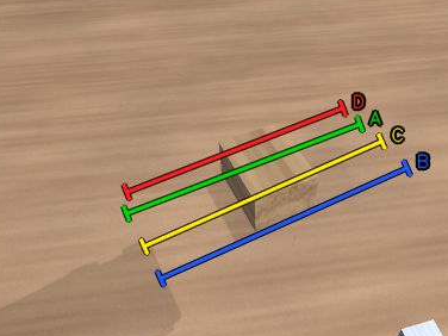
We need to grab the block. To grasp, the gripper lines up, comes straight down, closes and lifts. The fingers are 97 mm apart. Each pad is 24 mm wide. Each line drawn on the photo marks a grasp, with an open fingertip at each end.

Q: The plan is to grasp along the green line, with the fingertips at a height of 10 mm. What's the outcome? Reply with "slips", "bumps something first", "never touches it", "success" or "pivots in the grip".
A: success
